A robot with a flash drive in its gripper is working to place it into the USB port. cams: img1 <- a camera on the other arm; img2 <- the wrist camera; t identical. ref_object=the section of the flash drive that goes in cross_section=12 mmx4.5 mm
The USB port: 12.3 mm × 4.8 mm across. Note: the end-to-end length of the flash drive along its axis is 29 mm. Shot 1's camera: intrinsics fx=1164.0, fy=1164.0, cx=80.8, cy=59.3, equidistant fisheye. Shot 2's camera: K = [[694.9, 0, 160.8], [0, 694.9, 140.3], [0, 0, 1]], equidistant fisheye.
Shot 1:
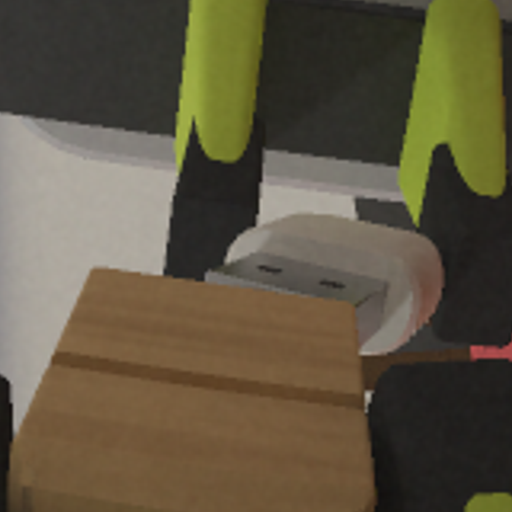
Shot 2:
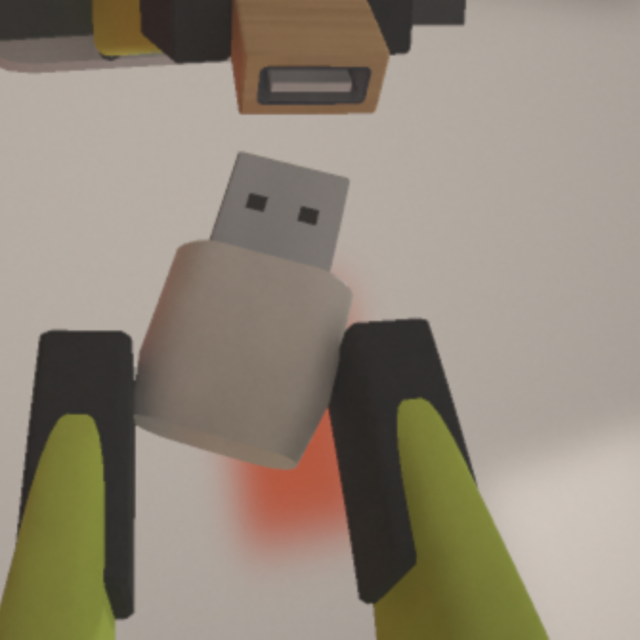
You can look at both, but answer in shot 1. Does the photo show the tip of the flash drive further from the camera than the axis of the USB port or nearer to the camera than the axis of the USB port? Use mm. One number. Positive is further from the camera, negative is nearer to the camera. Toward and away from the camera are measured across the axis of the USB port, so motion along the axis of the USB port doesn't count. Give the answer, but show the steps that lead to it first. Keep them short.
Shot 1: tip at (272, 317), USB port at (213, 349)
Shot 2: tip at (292, 175), USB port at (314, 85)
Let g be the gap along the axis, d the offset away from shot 1's camera, and s the offset to the right in shot 1
s ≈ 3.9 mm
In shot 1 it looks 3.0 mm out along the axis: 0.44 g - 0.9 d + 0.05 s = 3.0
In shot 2 it looks 8.5 mm out along the axis: 0.66 g + 0.69 d - 0.29 s = 8.5
Solving: g = 11.8 mm, d = 2.7 mm
=> 2.7
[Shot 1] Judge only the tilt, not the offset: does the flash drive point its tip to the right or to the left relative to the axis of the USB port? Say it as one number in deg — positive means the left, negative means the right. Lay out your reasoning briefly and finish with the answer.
Tip at (272, 317)
20 mm back along its center line: (342, 276)
If it were straight, that would be at (276, 227)
The difference has a component of 69.9 px to the right
At about 10.92 px/mm, that's 69.9 / 10.92 = 6.4 mm
Its tail end leans asin(6.4 / 20) = 19° that way, so its tip points to the left
=> 19
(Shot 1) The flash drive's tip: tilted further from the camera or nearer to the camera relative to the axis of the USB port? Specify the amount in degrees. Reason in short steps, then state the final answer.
Tip at (272, 317)
20 mm back along its center line: (342, 276)
If it were straight, that would be at (276, 227)
The difference has a component of 38.0 px further from the camera
At about 10.27 px/mm, that's 38.0 / 10.27 = 3.7 mm
Its tail end leans asin(3.7 / 20) = 11° that way, so its tip points nearer to the camera
=> Nearer, 11 degrees
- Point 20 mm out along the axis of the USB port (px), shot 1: (228, 243)
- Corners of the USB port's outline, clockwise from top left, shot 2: (263, 69), (368, 69), (360, 101), (260, 101)
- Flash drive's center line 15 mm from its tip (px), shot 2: (256, 301)
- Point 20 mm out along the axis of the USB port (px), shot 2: (348, 219)
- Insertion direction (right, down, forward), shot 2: [-0.01, -0.70, 0.72]
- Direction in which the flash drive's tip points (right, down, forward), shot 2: [0.32, -0.77, 0.55]
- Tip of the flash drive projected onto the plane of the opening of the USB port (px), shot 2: (277, 101)
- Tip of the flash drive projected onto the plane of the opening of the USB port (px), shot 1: (269, 390)
